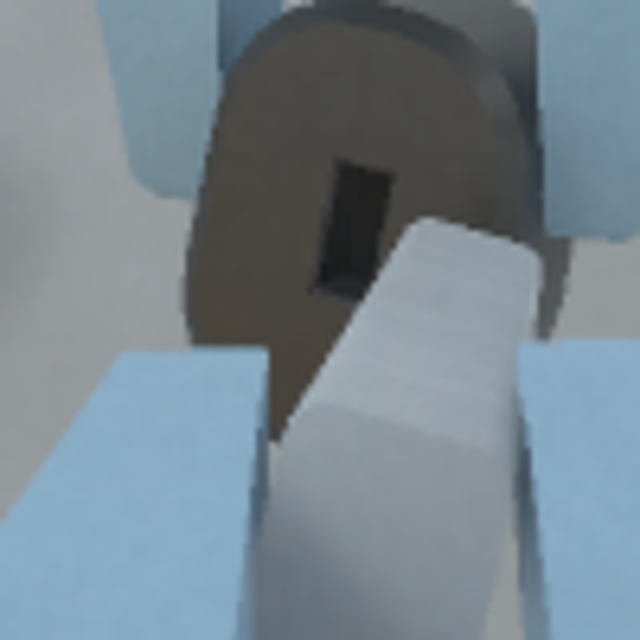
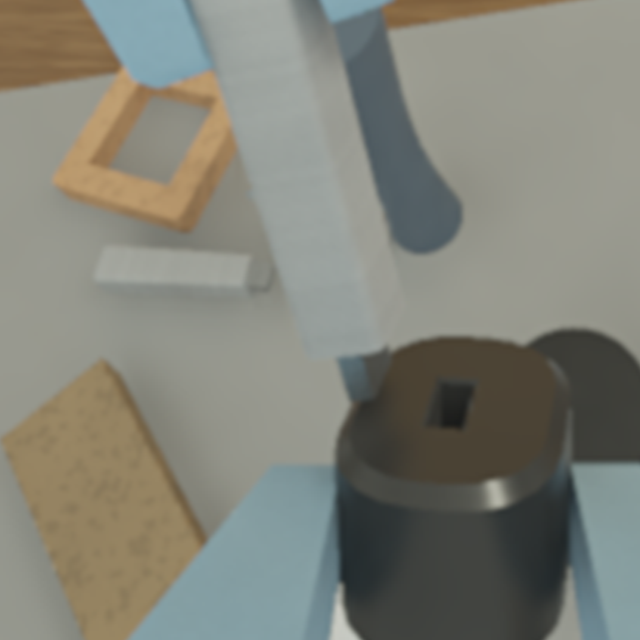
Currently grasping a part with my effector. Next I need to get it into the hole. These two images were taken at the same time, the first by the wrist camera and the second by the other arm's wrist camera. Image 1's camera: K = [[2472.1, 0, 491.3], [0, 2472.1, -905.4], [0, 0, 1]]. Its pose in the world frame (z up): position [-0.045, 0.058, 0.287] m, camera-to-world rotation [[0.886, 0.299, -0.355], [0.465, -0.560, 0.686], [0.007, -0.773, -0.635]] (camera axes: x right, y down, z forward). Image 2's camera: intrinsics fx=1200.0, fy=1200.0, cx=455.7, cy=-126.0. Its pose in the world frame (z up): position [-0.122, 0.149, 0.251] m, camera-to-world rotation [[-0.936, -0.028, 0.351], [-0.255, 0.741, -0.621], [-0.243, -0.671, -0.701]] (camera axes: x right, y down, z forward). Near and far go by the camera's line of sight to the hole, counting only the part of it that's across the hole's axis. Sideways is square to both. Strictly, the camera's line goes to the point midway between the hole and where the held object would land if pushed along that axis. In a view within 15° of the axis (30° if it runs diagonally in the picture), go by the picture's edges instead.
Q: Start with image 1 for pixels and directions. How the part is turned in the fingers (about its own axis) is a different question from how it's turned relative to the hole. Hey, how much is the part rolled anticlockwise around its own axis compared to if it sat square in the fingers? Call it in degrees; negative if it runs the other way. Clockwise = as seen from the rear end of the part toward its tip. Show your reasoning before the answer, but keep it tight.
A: Across its tip, its midline runs from (445, 285) to (486, 297)
Square in the fingers, that would run from (444, 291) to (487, 291)
So it's rolled about 15° clockwise
Final answer: -15
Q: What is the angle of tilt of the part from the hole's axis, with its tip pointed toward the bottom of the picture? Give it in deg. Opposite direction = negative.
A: -7
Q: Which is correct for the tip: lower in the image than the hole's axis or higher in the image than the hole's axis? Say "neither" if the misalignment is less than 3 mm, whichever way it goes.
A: Lower
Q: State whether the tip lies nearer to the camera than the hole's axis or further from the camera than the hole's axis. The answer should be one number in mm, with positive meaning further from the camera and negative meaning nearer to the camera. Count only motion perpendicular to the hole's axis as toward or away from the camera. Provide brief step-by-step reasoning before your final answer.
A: Image 1: tip at (466, 291), hole at (352, 233)
Image 2: tip at (371, 380), hole at (450, 402)
Let g be the gap along the axis, d the offset away from image 1's camera, and s the offset downward in image 1
s ≈ 5.9 mm
In image 1 it looks -4.6 mm out along the axis: 0.37 g + 0.93 d - 0.05 s = -4.6
In image 2 it looks 2.1 mm out along the axis: 0.84 g + 0.27 d + 0.46 s = 2.1
Solving: g = 0.9 mm, d = -5.0 mm
Final answer: -5.0
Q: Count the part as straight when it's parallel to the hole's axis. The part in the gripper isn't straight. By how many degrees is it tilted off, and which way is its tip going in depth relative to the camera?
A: 11°, tip away from the camera
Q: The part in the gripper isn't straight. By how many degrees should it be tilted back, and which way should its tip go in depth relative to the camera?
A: 11°, tip toward the camera
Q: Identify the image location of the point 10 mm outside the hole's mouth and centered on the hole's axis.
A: (291, 266)
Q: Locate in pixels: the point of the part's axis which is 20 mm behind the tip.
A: (435, 382)
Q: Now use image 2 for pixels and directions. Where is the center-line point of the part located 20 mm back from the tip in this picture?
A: (314, 183)
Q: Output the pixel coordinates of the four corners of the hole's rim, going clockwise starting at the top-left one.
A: (440, 378), (475, 381), (462, 427), (424, 424)
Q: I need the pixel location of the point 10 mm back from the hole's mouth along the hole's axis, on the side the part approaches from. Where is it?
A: (447, 300)
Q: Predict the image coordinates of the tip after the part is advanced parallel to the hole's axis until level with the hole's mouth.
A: (371, 389)
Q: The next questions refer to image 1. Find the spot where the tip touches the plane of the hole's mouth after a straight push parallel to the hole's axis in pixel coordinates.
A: (470, 288)
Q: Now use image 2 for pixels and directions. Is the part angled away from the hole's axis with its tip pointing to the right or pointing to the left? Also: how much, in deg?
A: 13° right
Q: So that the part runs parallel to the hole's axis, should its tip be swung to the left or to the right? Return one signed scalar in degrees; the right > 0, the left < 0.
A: -13
